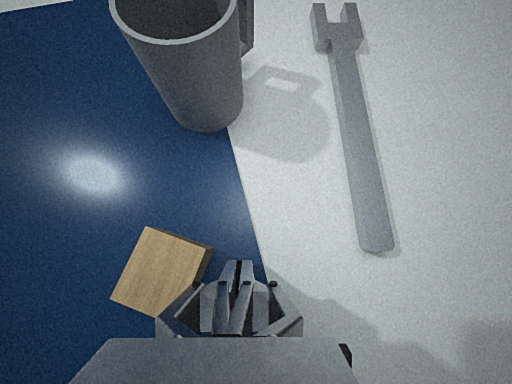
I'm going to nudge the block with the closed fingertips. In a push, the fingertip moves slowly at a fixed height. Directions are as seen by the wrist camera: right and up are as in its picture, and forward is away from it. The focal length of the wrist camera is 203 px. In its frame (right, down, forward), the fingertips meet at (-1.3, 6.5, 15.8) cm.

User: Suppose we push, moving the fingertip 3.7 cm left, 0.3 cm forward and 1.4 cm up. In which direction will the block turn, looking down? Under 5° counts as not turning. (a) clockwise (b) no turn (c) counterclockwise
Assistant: c

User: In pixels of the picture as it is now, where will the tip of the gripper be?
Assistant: (193, 255)

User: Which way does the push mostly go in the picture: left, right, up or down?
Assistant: left

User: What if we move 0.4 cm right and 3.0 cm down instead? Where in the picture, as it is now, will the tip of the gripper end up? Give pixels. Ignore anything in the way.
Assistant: (244, 313)

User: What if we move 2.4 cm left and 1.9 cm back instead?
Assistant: (202, 285)

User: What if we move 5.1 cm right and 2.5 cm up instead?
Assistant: (304, 242)
